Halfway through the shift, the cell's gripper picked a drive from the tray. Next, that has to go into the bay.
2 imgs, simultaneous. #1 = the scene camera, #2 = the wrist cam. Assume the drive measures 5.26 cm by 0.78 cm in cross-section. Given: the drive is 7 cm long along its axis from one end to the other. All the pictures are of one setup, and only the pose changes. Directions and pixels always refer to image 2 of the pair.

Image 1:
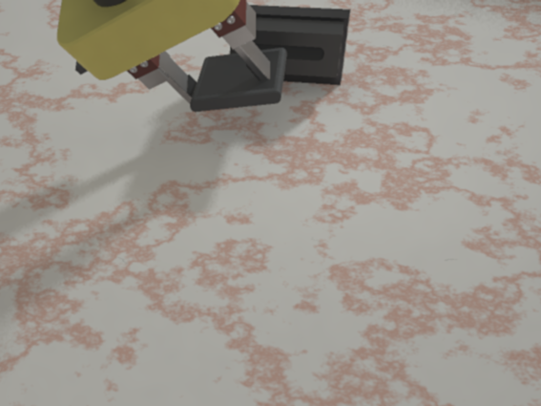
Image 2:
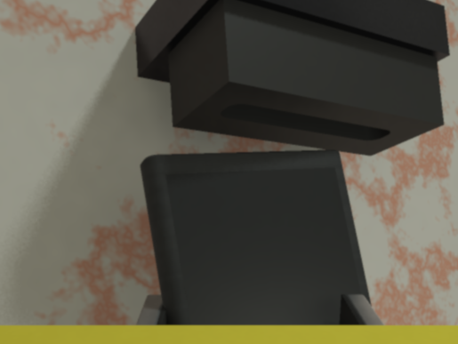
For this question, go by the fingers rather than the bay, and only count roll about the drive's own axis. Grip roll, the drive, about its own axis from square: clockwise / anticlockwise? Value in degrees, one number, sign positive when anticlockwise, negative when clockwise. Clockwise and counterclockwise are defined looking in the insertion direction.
-22
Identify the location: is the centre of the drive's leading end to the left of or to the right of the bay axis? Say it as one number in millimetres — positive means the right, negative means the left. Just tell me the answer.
-17
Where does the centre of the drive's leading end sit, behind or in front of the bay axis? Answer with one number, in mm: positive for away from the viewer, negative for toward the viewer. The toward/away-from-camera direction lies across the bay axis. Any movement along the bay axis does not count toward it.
-13
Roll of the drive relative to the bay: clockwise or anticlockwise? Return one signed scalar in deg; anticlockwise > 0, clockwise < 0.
9
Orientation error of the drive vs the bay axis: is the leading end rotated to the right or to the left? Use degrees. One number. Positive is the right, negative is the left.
-6
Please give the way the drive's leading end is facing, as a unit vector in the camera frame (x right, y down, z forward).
[-0.17, -0.98, 0.12]

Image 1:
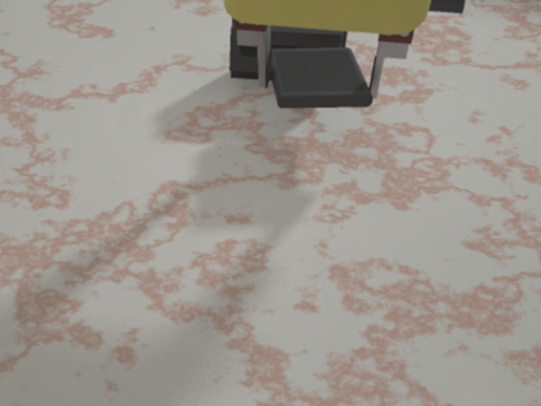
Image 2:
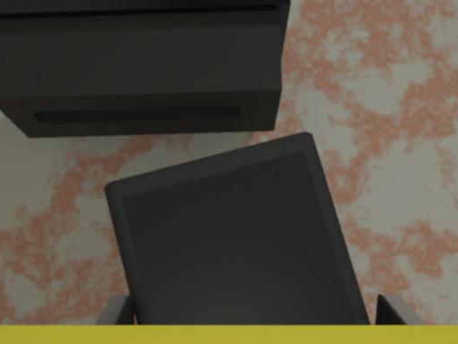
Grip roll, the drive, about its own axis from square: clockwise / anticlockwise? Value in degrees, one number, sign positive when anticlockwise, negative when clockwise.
0
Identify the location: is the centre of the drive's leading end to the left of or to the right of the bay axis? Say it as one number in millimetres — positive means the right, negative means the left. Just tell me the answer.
17
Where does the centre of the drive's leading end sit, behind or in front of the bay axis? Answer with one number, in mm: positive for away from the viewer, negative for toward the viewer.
-8
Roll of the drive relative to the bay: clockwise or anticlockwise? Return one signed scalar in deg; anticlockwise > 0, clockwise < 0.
-1
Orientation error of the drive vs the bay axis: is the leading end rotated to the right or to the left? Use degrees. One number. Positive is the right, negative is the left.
-13
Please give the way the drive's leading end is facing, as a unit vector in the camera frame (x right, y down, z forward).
[-0.26, -0.96, 0.14]

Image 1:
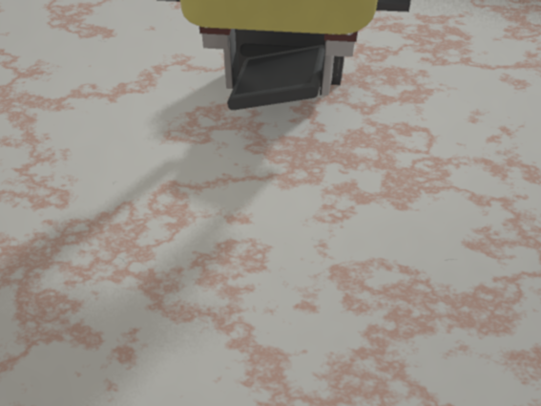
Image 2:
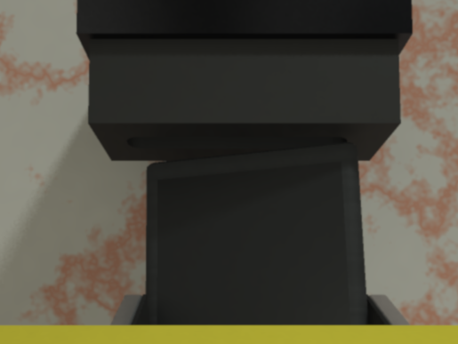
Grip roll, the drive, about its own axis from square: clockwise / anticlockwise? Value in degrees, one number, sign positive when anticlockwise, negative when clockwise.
13
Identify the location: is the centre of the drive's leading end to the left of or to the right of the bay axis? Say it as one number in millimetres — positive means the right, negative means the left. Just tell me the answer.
3
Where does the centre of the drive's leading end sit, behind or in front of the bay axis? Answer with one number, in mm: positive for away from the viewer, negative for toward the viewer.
2
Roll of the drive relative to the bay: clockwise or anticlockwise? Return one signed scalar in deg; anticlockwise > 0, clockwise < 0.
13
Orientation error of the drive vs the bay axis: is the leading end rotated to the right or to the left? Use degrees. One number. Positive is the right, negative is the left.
-1
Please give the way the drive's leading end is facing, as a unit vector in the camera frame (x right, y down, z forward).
[-0.02, -0.98, 0.18]
